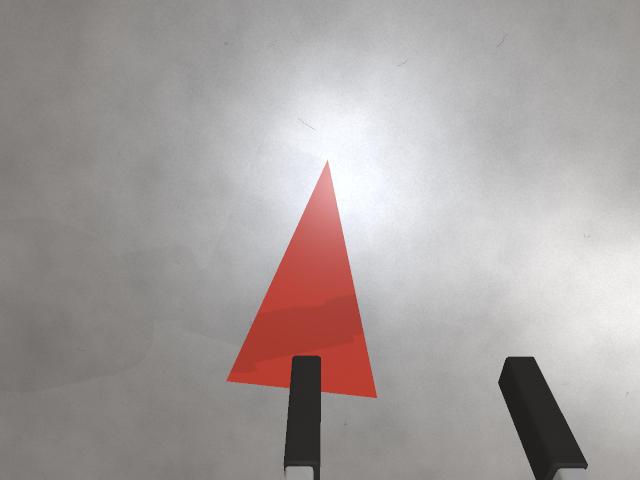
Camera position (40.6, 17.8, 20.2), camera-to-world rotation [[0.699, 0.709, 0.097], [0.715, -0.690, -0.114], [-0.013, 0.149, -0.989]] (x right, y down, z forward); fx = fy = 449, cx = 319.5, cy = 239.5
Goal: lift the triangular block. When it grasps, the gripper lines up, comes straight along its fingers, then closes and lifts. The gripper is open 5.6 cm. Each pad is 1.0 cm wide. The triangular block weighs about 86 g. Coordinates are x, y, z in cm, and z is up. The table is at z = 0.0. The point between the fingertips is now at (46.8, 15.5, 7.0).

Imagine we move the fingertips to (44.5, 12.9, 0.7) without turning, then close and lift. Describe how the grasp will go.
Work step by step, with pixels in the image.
Open fingertips: (246, 312) and (370, 312)
Their height above the table: 0.7 cm
Way in: a finger hits the triangular block at (232, 380).
Answer: A finger hits the triangular block on the way in.

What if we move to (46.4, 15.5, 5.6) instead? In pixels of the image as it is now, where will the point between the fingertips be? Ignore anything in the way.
(394, 343)

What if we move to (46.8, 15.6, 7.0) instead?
(414, 367)

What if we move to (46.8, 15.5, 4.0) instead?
(396, 335)
